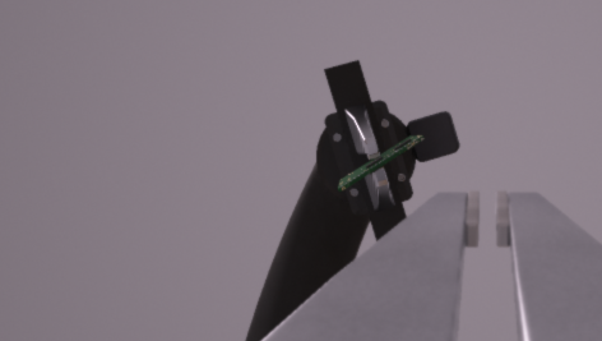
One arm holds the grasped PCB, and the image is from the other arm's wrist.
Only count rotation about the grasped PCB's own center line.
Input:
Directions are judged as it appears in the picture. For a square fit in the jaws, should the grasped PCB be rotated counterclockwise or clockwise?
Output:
clockwise
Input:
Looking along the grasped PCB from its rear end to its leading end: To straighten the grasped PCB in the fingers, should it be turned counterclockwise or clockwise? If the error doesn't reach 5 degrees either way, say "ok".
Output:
counterclockwise
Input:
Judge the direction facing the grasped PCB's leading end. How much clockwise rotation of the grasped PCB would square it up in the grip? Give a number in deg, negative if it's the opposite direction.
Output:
15
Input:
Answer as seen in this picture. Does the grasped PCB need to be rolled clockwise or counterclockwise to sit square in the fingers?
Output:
clockwise
